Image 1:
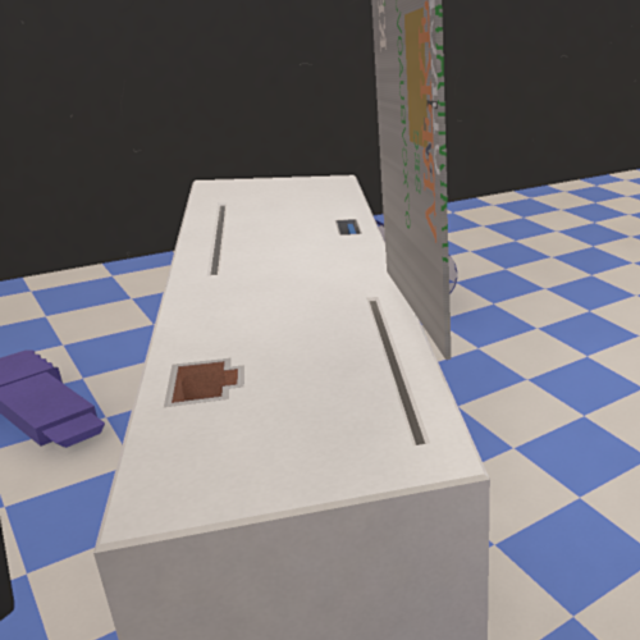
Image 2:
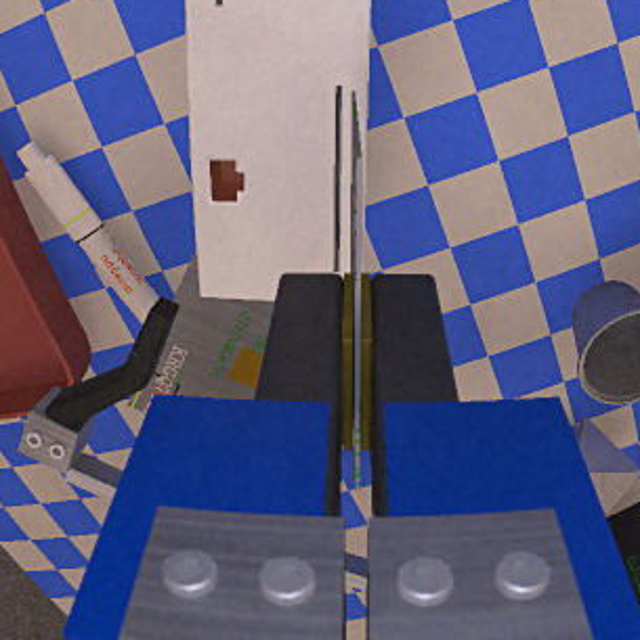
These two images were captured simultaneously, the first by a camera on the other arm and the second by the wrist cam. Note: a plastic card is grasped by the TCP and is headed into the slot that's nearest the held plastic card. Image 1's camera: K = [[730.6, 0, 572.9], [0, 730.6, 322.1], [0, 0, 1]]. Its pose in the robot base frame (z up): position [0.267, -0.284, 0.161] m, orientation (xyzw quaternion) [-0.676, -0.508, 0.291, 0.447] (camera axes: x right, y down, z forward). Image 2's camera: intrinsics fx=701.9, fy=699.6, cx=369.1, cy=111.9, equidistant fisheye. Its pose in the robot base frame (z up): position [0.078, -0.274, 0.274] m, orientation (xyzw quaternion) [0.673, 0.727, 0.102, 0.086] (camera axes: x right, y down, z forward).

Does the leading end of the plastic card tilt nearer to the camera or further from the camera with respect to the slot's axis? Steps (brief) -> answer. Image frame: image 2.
Leading end at [352, 194]
50 mm back along its center line: [354, 259]
If it were straight, that would be at [350, 290]
The difference has a component of 30.3 px nearer to the camera
At about 4.54 px/mm, that's 30.3 / 4.54 = 6.7 mm
Its back end leans asin(6.7 / 50) = 8° that way, so its leading end points further from the camera
Answer: further

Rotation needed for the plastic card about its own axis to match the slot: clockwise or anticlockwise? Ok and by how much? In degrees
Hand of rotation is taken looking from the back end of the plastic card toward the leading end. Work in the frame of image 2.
clockwise, 1 deg

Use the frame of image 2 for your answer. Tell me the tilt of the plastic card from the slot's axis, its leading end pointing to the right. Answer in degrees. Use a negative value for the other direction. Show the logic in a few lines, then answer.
Leading end at [352, 194]
50 mm back along its center line: [354, 259]
If it were straight, that would be at [350, 290]
The difference has a component of 2.8 px to the right
At about 5.24 px/mm, that's 2.8 / 5.24 = 0.5 mm
Its back end leans asin(0.5 / 50) = 1° that way, so its leading end points to the left
Answer: -1

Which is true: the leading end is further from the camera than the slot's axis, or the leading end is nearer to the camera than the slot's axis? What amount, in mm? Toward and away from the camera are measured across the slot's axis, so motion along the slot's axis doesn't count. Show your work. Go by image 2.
Image 2: leading end at [352, 194], slot at [337, 184]
Image 1: leading end at [413, 308], slot at [392, 358]
Let g be the gap along the axis, d the offset away from image 2's camera, and s the offset to the right in image 2
s ≈ 4.1 mm
In image 2 it looks 2.2 mm out along the axis: 0.36 g + 0.93 d - 0.03 s = 2.2
In image 1 it looks 8.6 mm out along the axis: 0.88 g - 0.47 d + 0.04 s = 8.6
Solving: g = 9.0 mm, d = -1.0 mm
Answer: nearer, 1.0 mm
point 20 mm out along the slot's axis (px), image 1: [387, 253]
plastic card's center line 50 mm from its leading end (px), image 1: [399, 3]
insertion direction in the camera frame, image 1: [-0.06, 0.90, 0.43]
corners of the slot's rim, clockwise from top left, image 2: [336, 89], [341, 89], [339, 270], [334, 269]
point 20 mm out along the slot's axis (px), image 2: [335, 213]
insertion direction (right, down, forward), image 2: [-0.01, -0.26, 0.96]
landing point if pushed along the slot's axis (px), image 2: [352, 181]
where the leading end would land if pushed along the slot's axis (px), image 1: [414, 353]
